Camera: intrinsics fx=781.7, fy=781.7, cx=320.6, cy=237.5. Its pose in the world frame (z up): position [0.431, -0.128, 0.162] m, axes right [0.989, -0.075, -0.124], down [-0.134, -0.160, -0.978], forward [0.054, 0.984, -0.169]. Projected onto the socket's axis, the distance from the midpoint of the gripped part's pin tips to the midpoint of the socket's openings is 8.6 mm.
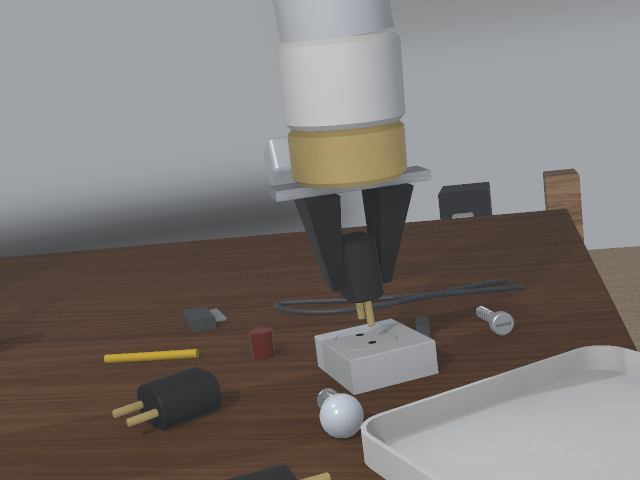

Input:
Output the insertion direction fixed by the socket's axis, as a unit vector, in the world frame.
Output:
[0.00, 0.00, -1.00]

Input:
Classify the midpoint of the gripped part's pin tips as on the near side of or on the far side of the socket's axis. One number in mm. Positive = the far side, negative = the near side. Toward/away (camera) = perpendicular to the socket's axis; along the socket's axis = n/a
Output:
4.8

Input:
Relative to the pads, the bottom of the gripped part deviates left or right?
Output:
Right

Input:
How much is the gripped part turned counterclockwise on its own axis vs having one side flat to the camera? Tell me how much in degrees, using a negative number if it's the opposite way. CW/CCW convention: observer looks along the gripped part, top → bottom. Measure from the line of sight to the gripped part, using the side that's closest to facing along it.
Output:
15.4

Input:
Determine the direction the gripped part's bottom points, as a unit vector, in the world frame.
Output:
[0.05, 0.02, -1.00]

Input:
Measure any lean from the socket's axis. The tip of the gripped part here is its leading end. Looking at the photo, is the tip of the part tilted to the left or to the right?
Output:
To the right.

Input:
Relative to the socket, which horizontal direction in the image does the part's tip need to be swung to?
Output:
Left

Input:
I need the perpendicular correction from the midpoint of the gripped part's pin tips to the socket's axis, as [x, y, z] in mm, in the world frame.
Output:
[-2.0, -4.6, 0.0]

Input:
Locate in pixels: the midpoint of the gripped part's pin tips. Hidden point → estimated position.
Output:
[366, 322]

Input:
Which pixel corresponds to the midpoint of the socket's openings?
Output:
[366, 338]

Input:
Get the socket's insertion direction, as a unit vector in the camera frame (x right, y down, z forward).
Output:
[0.12, 0.98, 0.17]

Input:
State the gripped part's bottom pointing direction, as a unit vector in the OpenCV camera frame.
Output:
[0.17, 0.97, 0.19]

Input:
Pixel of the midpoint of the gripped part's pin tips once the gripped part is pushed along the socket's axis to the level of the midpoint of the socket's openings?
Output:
[368, 335]

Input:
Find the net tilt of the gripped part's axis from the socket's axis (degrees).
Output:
3.1 deg
